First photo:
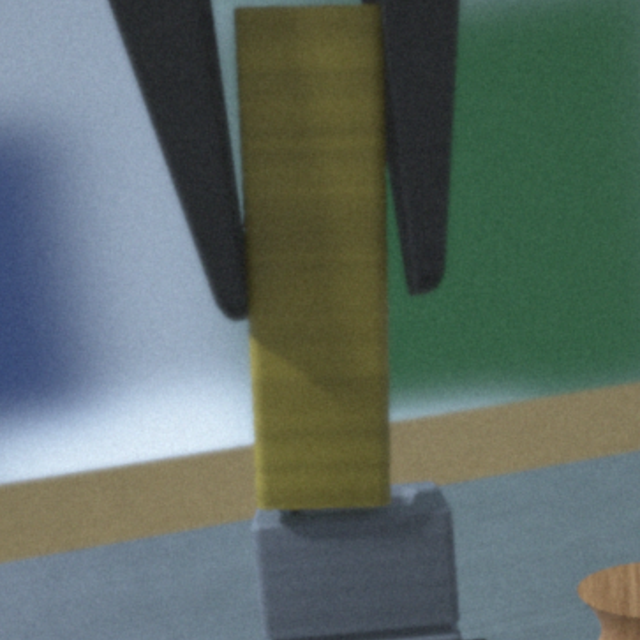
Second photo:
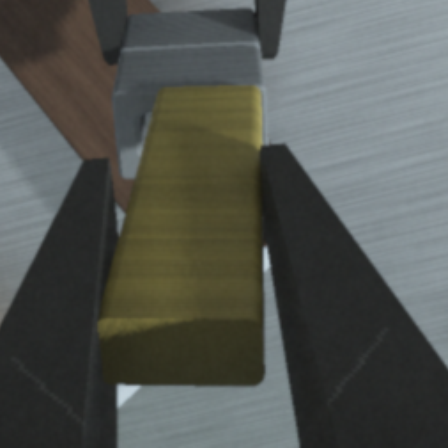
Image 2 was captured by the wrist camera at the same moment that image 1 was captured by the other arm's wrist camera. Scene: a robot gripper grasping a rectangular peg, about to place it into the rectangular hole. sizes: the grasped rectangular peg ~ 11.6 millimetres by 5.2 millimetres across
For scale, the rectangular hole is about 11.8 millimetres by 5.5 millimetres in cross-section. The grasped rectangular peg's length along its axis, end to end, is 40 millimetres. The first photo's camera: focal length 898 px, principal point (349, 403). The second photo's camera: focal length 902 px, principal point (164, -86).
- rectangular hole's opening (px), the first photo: (349, 501)
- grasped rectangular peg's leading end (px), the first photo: (324, 498)
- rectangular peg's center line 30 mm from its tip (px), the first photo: (313, 143)
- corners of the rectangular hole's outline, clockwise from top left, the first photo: (287, 500), (410, 488), (416, 502), (285, 514)
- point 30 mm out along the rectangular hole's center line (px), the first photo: (320, 169)
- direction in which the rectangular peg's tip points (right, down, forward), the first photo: [0.02, 0.98, 0.21]
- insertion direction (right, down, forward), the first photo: [0.09, 0.99, 0.13]
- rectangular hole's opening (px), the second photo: (191, 134)
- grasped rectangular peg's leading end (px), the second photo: (209, 108)
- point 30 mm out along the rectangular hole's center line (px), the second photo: (189, 324)
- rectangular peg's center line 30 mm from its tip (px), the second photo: (189, 267)
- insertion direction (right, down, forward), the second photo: [0.04, -0.29, 0.96]
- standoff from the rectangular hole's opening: 1 mm
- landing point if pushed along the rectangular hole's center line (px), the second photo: (209, 101)
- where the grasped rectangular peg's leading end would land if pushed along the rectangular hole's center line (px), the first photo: (325, 514)
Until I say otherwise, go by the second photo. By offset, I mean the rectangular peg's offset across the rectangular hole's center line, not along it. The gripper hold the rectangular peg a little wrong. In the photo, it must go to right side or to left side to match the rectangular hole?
Left side
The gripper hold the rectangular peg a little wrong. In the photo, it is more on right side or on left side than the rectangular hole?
Right side
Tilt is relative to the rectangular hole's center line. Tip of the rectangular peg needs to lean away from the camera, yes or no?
No
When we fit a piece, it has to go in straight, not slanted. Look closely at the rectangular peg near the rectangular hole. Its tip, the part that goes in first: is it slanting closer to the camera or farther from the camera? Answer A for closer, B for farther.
B
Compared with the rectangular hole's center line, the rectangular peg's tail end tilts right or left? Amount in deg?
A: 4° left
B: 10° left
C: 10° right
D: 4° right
A
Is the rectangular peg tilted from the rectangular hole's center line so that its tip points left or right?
right
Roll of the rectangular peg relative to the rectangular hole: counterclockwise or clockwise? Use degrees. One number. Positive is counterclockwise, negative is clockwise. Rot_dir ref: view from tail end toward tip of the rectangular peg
0
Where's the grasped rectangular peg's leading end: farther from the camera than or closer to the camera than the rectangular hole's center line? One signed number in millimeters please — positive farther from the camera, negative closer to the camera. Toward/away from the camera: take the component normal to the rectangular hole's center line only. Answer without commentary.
-4
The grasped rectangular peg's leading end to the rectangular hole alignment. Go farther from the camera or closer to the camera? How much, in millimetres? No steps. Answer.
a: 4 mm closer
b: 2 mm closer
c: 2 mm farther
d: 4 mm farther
d
